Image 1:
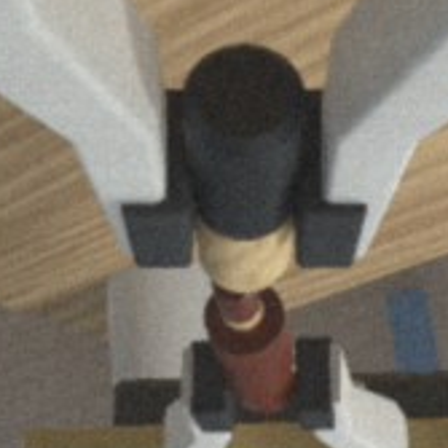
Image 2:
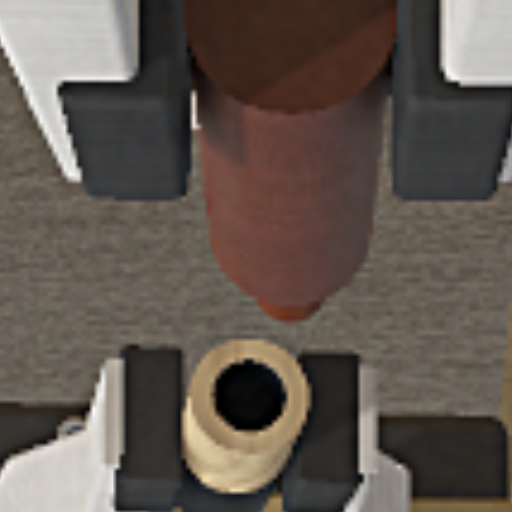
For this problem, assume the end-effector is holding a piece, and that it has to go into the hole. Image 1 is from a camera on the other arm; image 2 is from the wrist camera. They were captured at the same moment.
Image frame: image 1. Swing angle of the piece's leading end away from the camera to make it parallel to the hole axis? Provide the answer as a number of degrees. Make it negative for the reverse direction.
-1
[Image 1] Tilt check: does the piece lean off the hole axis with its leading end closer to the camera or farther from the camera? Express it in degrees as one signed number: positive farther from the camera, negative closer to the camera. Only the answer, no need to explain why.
1
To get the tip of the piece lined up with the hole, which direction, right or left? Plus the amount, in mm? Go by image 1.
Right, 1.6 mm
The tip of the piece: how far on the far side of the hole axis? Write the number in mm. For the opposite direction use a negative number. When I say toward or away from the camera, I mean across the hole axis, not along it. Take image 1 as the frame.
3.6
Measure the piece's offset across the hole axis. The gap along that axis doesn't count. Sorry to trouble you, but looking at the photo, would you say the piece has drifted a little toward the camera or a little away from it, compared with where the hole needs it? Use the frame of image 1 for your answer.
away
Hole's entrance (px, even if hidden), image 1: (244, 247)
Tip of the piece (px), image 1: (232, 281)
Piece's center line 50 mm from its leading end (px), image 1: (262, 373)
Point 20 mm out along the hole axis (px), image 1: (244, 299)
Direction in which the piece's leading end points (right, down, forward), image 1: [-0.10, -0.27, -0.96]
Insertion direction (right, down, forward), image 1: [0.00, -0.25, -0.97]
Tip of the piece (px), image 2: (290, 288)
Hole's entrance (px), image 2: (249, 395)
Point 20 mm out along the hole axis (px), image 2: (268, 335)
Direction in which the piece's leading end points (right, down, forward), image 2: [-0.02, 0.24, 0.97]
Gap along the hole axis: 22.4 mm
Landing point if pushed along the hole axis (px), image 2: (266, 361)
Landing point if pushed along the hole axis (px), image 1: (230, 221)
